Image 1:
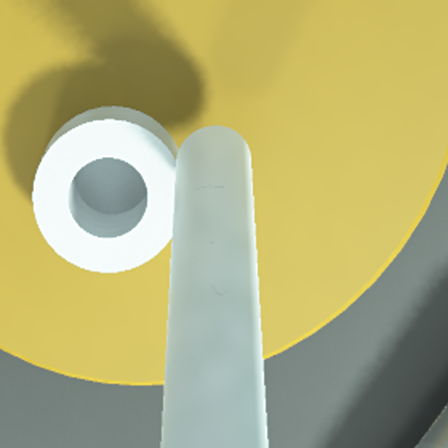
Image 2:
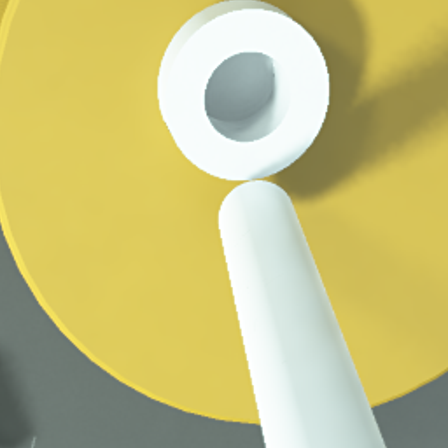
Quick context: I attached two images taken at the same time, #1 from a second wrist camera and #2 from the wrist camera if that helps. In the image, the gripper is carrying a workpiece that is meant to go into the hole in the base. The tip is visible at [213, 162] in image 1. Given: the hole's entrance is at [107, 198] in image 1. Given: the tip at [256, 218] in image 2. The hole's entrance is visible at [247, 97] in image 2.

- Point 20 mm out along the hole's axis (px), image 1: [98, 242]
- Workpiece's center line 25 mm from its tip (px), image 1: [213, 235]
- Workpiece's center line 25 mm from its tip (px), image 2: [273, 273]
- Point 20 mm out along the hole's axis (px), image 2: [275, 133]
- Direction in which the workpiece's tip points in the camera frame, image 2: [-0.01, -0.52, 0.86]
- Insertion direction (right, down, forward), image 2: [-0.11, -0.53, 0.84]
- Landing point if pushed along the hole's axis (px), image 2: [254, 214]
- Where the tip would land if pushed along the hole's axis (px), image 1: [213, 159]

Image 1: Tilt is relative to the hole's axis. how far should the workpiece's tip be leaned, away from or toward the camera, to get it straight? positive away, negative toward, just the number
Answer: +6°

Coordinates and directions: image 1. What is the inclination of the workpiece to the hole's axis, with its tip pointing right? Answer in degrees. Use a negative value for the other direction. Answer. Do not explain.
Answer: -1

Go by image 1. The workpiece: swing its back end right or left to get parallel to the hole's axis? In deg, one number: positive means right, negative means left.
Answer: -1

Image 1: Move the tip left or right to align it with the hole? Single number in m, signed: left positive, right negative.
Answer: 0.0154

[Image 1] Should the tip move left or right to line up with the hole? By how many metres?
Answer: Left, 0.0154 m

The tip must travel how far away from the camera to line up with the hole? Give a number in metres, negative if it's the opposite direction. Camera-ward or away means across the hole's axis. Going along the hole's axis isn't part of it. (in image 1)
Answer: 0.0073

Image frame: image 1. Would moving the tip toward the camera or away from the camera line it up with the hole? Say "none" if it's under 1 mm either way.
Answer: Away

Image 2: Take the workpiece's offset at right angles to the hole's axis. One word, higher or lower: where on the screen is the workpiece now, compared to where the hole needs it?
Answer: lower

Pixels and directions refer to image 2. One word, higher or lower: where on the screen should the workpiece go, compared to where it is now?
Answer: higher
